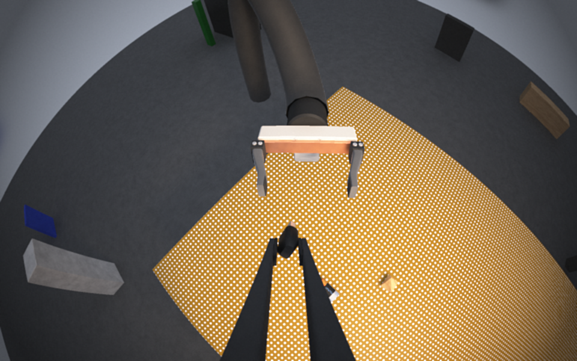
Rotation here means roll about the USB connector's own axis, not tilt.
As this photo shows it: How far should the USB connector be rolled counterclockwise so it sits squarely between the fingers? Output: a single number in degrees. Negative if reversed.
31
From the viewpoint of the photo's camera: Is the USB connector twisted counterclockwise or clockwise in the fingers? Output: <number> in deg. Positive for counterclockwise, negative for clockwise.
-31
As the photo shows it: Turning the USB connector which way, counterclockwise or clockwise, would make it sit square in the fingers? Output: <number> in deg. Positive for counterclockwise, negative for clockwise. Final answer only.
31
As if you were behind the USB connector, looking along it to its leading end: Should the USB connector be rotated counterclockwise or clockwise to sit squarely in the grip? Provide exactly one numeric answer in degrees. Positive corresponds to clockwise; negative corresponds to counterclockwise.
-31
